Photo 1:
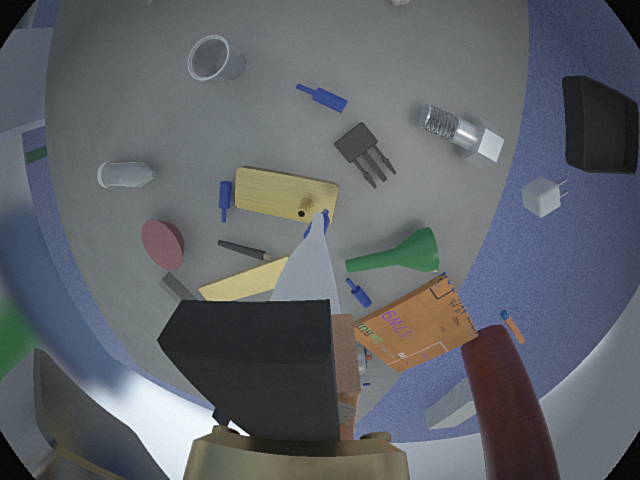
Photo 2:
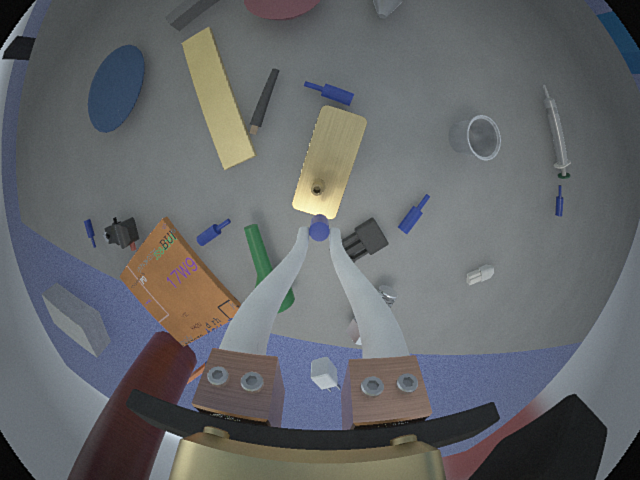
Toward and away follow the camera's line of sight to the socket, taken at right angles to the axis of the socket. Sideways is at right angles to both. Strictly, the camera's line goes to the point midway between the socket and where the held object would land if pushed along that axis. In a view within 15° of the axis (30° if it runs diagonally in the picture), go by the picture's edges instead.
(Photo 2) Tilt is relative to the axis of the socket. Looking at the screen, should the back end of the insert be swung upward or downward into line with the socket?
downward

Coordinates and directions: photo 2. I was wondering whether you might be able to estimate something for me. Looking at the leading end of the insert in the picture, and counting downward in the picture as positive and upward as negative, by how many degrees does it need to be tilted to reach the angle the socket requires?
-4°

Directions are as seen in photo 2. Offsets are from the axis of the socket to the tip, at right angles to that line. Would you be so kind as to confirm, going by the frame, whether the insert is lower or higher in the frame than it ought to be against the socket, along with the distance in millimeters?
Lower, 18.5 mm

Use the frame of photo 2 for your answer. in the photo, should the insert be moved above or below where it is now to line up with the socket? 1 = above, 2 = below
1

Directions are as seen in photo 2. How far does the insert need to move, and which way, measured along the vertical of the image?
18.5 mm toward the top

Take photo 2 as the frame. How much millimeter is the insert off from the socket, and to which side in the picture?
2.2 mm to the right

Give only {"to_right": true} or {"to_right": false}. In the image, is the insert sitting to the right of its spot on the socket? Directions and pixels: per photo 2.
{"to_right": true}
